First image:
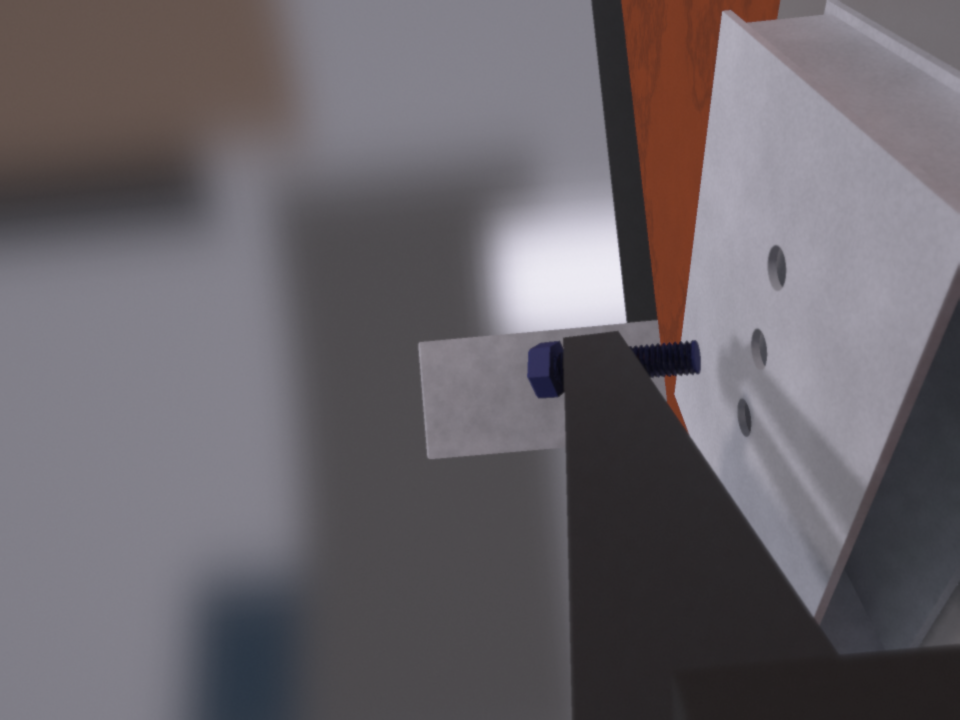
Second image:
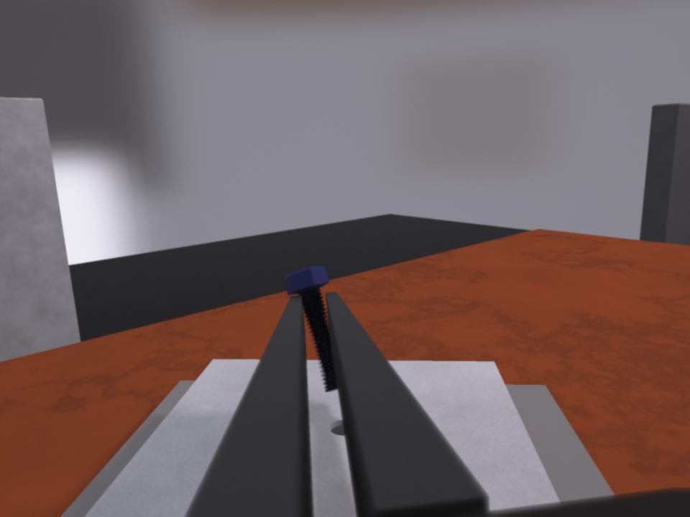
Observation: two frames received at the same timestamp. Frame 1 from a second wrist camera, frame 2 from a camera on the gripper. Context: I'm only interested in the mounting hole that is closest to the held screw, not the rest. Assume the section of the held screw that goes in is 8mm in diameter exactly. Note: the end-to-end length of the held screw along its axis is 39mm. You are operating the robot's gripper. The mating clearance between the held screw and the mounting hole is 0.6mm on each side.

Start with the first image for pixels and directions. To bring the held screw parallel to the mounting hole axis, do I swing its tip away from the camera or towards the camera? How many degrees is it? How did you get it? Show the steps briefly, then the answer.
If it were straight, the held screw would be seen about 74° from end-on
It's seen about 100° from end-on
Its rear end leans 100 - 74 = 26° away from the camera, so its tip points towards the camera
Answer: away, 26°

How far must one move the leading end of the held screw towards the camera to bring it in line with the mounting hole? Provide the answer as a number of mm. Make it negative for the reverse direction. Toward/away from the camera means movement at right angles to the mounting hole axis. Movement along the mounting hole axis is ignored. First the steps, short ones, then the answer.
The first image: tip at x=697, y=357, mounting hole at x=758, y=349
The second image: tip at x=336, y=388, mounting hole at x=344, y=427
Let g be the gap along the axis, d the offset away from the first image's camera, and s the offset downward in the first image
s ≈ 0.5 mm
In the first image it looks 12.6 mm out along the axis: 0.94 g + 0.34 d = 12.6
In the second image it looks -1.9 mm across the axis (right is positive): -0.57 d - 0.82 s = -1.9
Solving: g = 12.5 mm, d = 2.6 mm
Answer: +2.6
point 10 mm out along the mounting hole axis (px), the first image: x=712, y=353
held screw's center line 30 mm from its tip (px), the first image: x=569, y=367
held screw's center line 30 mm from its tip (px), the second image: x=310, y=297
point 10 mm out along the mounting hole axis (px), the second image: x=343, y=398
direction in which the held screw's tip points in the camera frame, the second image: [0.28, 0.95, -0.16]
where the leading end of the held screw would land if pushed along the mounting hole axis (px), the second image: x=338, y=424
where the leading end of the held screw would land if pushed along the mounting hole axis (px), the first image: x=754, y=352
